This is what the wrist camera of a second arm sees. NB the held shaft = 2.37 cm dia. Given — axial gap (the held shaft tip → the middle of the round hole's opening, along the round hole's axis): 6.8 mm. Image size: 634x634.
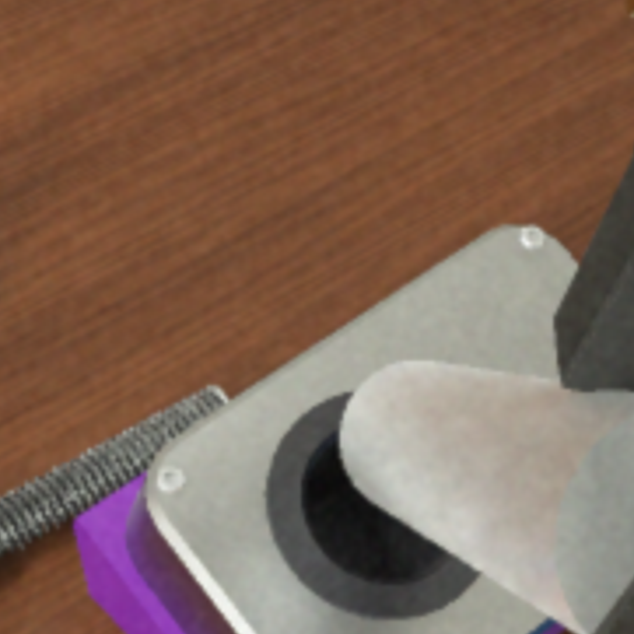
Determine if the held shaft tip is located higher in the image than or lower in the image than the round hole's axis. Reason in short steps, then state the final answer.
Leading end at (416,437), round hole at (385,500)
Gap along the axis ≈ 6.8 mm
Pushed straight in, it lands at (404,453)
Its miss has a component of 49.3 px toward the top of the picture
Scale that way ≈ 6.09 px/mm
Offset = 49.3 / 6.09 = 8.1 mm
=> Higher
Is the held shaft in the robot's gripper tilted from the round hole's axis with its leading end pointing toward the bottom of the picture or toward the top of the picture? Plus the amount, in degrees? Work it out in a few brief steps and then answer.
Leading end at (416,437)
50 mm back along its center line: (503,470)
If it were straight, that would be at (535,296)
The difference has a component of 161.4 px toward the bottom of the picture
At about 7.5 px/mm, that's 161.4 / 7.5 = 21.5 mm
Its back end leans asin(21.5 / 50) = 25° that way, so its leading end points toward the top of the picture
=> Up, 25°
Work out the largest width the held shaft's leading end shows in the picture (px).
156 px
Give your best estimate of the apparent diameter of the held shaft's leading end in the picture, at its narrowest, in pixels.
151 px
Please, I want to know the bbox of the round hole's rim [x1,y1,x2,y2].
[308, 427, 460, 577]
